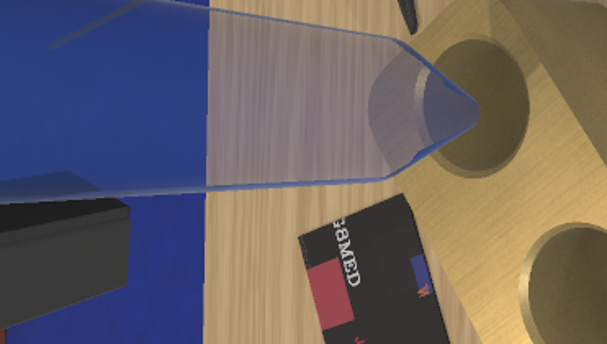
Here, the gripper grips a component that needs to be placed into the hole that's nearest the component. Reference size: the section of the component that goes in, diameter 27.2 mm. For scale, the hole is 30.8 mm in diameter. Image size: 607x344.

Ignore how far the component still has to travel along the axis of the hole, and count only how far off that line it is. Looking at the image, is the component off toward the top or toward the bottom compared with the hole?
It's off toward the bottom of the image.
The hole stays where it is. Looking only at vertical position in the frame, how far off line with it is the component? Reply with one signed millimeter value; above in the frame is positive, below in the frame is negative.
-1.7 mm
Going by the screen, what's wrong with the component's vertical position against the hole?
It's low
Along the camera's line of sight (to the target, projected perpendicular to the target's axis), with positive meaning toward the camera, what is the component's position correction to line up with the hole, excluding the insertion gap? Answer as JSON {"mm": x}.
{"mm": -6.5}
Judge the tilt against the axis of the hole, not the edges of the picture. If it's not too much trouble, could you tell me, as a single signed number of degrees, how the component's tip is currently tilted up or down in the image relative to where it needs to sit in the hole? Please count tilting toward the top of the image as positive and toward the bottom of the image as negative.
-7.7°
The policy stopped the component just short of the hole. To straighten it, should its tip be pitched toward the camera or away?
Its tip should be pitched away from the camera.
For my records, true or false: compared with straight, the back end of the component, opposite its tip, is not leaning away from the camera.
False
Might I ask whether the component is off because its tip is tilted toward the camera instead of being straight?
Yes
